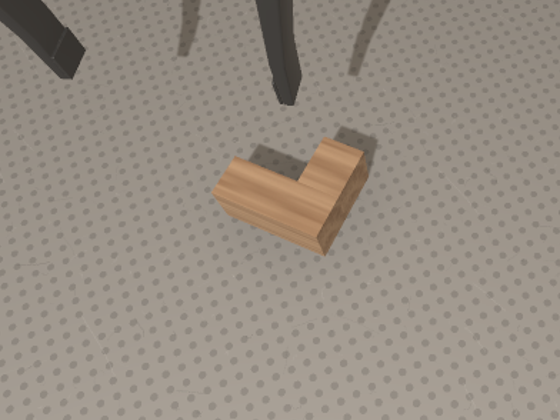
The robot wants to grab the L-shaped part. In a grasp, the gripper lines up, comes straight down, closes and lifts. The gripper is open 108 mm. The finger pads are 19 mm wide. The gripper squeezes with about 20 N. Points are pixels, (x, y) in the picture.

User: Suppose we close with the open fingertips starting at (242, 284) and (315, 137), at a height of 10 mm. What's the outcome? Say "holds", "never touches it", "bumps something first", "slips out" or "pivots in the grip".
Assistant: holds
